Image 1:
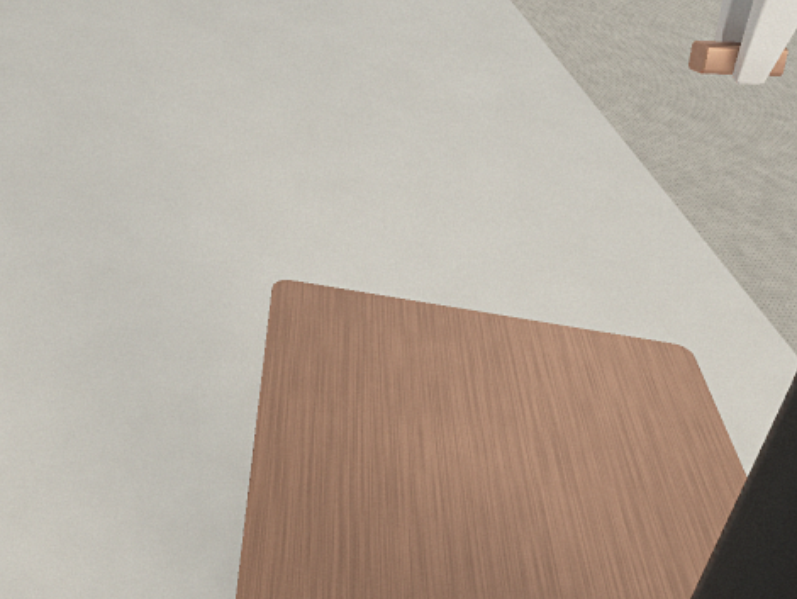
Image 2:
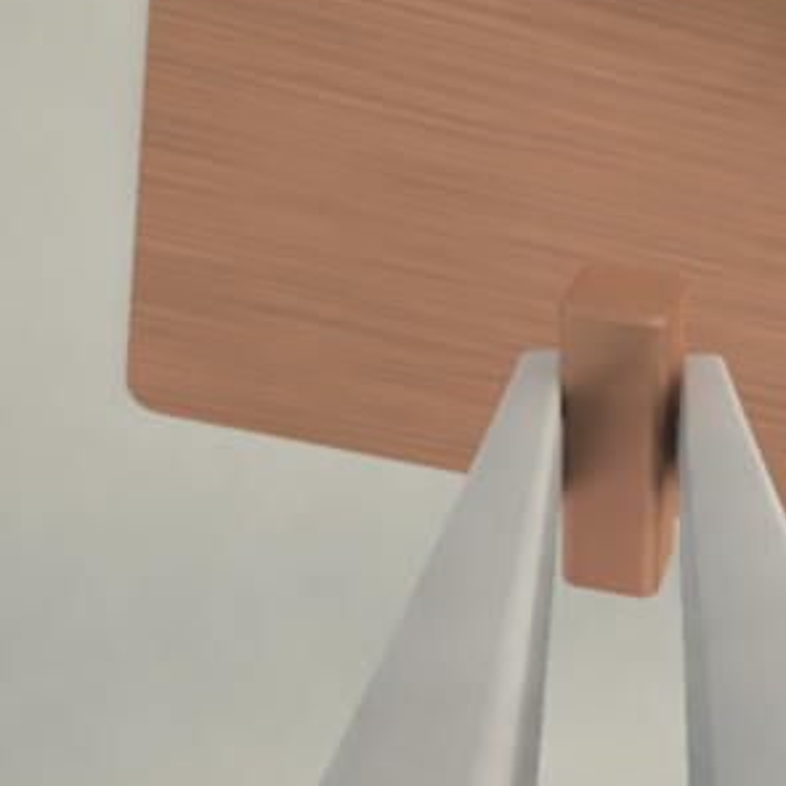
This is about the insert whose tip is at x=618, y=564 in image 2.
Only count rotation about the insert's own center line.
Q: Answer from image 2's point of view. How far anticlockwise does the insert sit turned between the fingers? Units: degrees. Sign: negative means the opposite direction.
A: -14.0
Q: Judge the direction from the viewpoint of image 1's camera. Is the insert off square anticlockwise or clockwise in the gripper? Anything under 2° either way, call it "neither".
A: anticlockwise
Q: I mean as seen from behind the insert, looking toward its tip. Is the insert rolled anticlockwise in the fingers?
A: no
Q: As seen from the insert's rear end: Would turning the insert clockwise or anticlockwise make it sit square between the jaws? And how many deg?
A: 14.0° anticlockwise
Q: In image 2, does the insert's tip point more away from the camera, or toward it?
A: away
